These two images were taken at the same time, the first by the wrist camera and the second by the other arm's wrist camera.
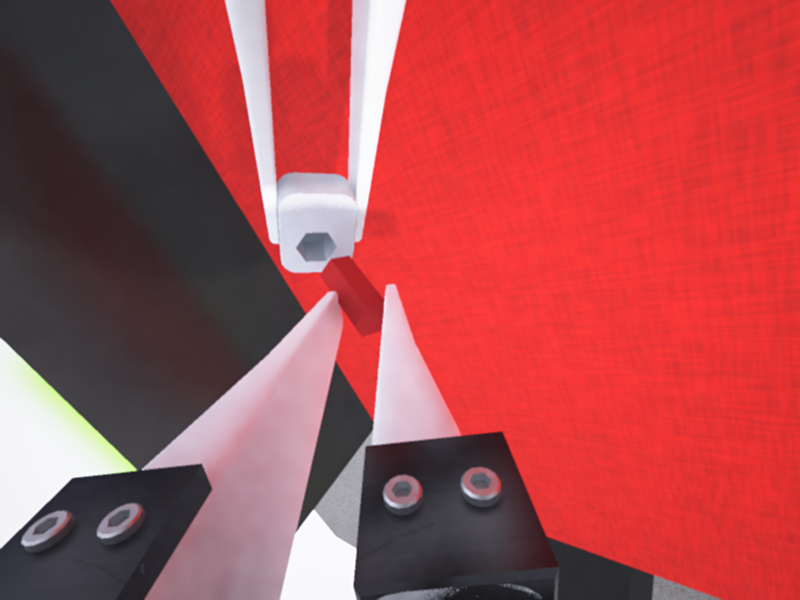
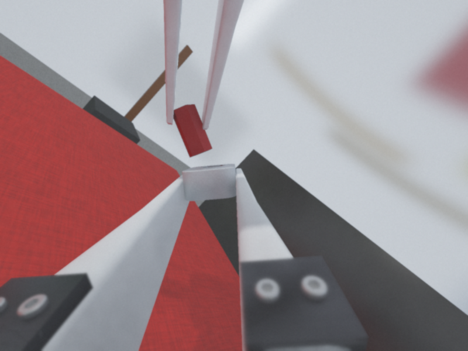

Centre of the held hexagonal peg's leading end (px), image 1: (338, 271)
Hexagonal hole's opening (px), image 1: (316, 247)
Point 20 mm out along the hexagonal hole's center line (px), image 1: (323, 277)
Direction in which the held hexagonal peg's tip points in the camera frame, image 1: [-0.53, -0.65, 0.55]
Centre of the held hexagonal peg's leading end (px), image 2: (201, 153)
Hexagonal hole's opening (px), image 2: (213, 166)
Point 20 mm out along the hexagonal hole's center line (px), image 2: (210, 137)
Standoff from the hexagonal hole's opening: 9.7 mm
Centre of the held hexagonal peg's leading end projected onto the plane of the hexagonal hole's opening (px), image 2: (202, 166)
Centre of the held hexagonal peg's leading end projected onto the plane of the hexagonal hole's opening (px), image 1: (334, 257)
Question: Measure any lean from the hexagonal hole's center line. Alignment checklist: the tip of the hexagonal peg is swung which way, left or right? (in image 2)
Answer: right
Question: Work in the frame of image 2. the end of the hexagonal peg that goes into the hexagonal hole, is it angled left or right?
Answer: right
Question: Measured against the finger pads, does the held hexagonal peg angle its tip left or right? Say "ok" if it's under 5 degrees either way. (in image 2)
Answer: Right
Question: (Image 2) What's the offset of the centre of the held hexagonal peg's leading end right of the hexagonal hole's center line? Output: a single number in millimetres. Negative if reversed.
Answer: -7.3
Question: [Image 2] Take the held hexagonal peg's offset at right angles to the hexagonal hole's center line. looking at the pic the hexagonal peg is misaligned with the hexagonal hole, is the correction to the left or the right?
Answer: to the right
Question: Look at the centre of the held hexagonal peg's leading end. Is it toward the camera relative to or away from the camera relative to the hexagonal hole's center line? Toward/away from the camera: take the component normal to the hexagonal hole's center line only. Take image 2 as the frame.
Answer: Away
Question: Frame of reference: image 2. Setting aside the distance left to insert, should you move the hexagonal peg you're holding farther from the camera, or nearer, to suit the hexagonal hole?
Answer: Nearer
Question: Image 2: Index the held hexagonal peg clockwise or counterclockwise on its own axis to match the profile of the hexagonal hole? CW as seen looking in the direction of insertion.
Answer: Counterclockwise
